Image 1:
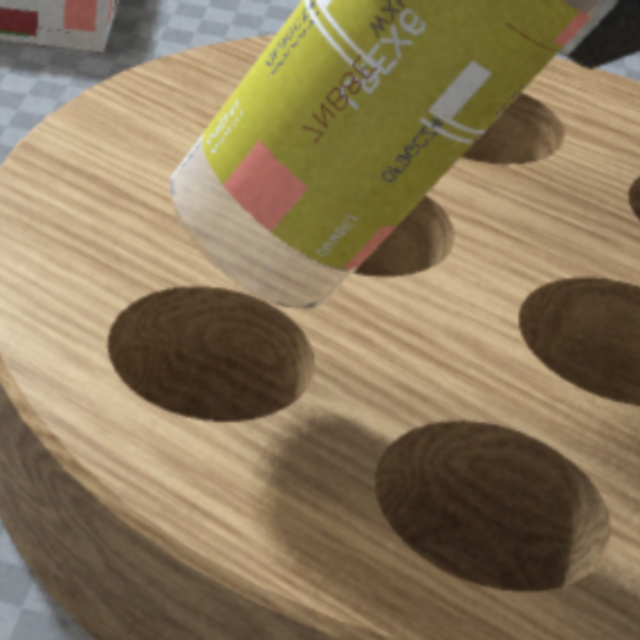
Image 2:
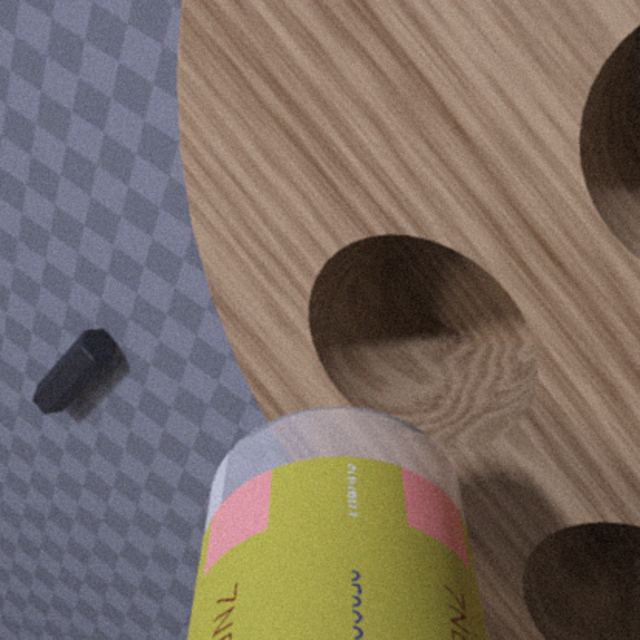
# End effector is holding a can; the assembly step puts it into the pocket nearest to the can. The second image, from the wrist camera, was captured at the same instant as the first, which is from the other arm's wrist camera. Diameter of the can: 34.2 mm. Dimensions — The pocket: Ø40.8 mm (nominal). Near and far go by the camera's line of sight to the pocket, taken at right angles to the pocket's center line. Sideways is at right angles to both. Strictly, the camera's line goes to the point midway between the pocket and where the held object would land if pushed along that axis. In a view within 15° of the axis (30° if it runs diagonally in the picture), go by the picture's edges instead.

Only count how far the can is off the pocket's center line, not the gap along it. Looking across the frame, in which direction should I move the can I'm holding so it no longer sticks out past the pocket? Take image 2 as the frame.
To the left.

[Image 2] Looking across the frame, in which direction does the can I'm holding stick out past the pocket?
To the right.

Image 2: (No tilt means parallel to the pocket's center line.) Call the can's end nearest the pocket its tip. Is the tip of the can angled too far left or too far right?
Too far left

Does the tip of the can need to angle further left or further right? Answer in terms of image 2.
Further right

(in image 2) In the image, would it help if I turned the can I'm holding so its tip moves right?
Yes

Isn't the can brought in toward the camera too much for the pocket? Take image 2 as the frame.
No
